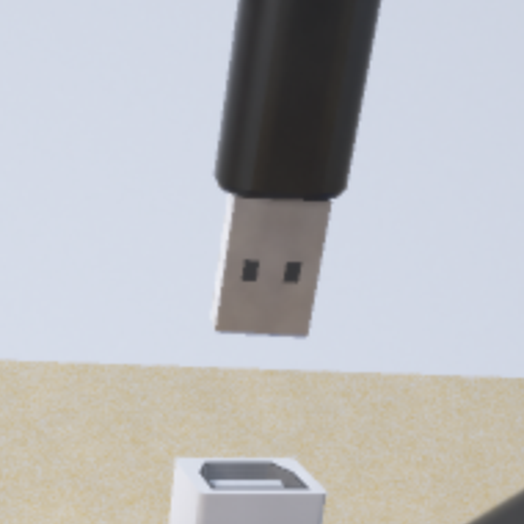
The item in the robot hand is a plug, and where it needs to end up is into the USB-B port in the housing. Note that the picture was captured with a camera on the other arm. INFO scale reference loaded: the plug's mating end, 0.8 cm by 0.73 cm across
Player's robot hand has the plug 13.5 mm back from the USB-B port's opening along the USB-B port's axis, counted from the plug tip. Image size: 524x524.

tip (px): [256, 324]
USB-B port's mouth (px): [248, 475]
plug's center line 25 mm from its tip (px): [304, 24]
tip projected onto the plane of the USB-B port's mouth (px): [239, 467]
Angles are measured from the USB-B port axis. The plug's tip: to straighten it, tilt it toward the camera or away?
Toward, by 5°.
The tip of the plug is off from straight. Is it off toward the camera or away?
away
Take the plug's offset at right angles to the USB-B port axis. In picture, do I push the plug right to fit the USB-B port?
Yes
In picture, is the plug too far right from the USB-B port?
No
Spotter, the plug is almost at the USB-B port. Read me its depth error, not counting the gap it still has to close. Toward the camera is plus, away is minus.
-2.1 mm
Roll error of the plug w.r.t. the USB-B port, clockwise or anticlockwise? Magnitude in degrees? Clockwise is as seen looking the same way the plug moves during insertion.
clockwise, 8°
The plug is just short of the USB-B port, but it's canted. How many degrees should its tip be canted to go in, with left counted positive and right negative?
-2°
